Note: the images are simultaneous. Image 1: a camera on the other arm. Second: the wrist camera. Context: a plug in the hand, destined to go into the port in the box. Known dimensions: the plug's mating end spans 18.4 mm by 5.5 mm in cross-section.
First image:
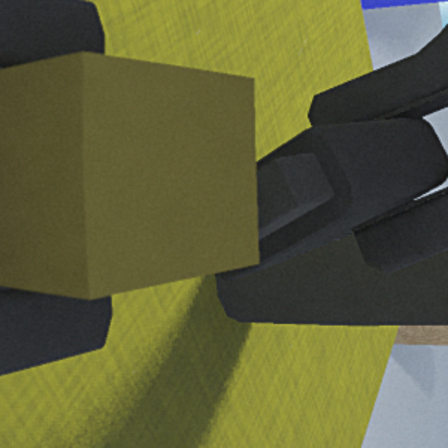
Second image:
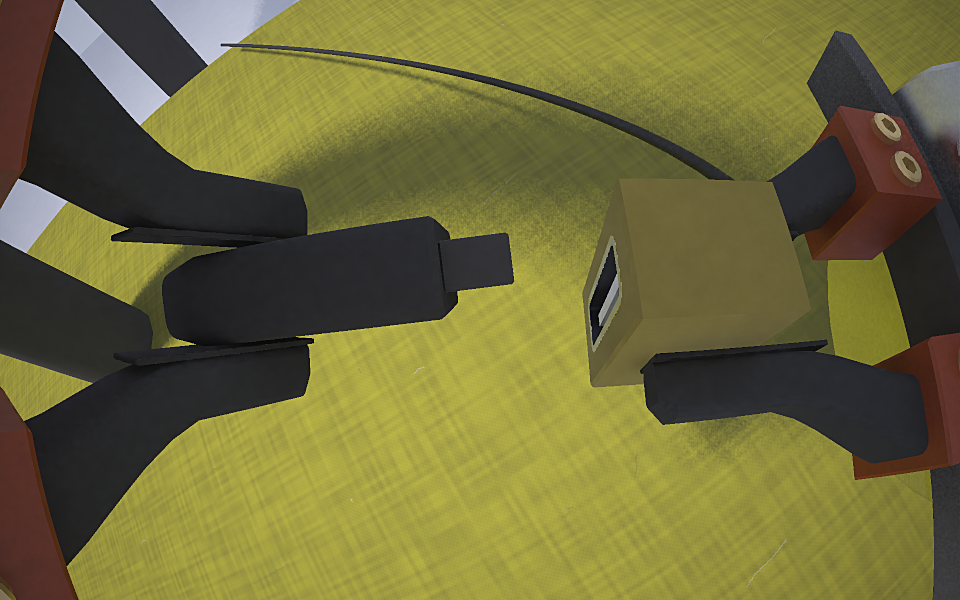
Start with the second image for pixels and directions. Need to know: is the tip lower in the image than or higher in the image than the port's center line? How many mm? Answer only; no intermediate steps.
6 mm higher
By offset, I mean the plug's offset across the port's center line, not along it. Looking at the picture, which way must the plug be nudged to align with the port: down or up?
Down
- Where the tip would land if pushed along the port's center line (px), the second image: (600,256)
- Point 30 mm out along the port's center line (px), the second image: (365,310)
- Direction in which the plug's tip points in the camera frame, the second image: [0.99, -0.12, -0.03]
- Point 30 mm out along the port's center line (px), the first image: (298,170)
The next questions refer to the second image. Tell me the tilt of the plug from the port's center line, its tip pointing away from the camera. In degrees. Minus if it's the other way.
2
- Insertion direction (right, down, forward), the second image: [1.00, -0.04, -0.06]
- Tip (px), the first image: (227,219)
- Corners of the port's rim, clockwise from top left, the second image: (612,241), (620,294), (593,347), (589,305)
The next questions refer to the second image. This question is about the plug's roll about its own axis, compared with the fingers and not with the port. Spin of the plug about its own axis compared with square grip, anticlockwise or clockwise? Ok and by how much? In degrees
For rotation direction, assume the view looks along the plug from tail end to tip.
2 deg clockwise
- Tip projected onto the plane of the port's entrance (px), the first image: (152,228)
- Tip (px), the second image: (508,259)
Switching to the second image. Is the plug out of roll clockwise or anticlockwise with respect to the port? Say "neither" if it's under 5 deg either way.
Clockwise
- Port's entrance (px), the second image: (602,300)
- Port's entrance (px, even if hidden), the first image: (133,175)
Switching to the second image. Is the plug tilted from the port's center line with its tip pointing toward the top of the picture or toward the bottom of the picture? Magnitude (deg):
5 deg up
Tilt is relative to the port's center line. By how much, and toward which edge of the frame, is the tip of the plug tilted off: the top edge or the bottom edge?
5° toward the top edge
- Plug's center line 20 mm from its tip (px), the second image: (351,280)
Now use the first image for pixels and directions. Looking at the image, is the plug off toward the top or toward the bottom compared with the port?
It's off toward the bottom of the image.
